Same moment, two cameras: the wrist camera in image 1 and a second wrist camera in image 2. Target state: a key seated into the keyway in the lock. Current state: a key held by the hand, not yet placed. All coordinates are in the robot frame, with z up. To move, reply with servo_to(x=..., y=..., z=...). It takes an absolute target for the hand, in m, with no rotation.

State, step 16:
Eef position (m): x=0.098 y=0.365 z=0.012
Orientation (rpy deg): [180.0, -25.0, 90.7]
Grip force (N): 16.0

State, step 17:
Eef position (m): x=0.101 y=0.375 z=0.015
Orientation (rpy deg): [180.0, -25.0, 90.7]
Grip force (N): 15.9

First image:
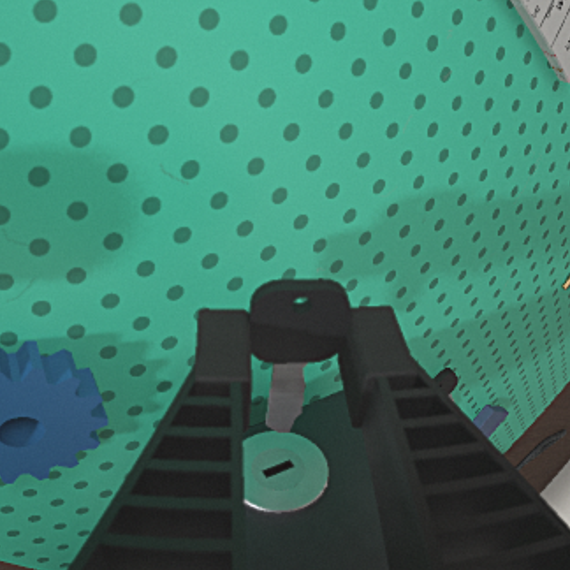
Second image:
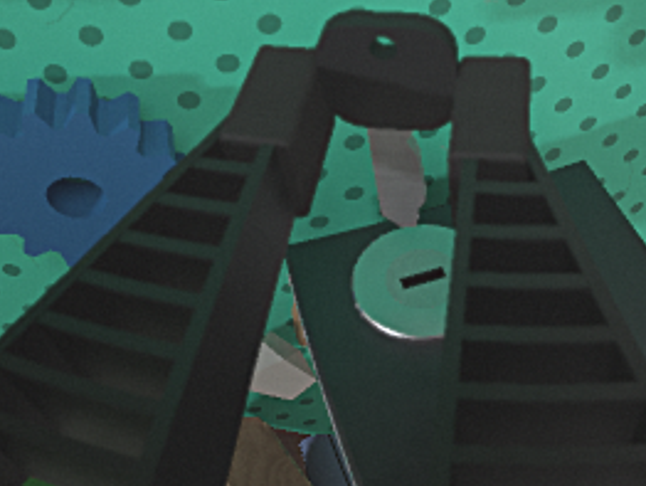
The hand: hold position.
servo_to(x=0.101, y=0.375, z=0.015)
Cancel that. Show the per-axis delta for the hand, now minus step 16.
x=0.003 y=0.010 z=0.003
